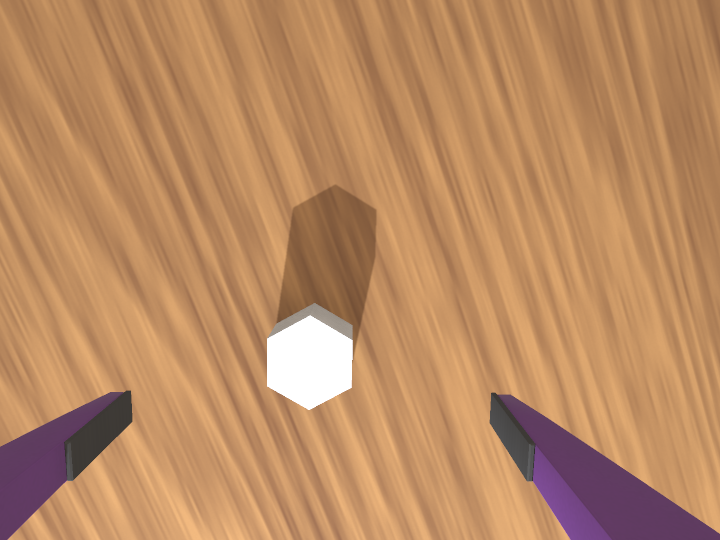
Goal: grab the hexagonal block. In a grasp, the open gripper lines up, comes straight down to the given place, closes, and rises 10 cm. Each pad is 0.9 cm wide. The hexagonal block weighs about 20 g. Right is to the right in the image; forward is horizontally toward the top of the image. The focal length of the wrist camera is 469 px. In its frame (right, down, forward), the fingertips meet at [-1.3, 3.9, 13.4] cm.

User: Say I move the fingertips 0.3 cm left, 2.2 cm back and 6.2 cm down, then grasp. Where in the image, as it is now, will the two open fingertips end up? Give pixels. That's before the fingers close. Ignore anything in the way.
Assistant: [196, 393] and [438, 394]

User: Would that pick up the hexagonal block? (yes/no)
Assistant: no

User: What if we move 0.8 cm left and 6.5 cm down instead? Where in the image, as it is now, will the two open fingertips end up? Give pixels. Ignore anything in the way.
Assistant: [185, 340] and [426, 342]

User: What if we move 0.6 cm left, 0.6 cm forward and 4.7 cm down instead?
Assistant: [171, 337] and [438, 340]

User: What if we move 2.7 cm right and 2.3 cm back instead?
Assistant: [232, 479] and [579, 479]
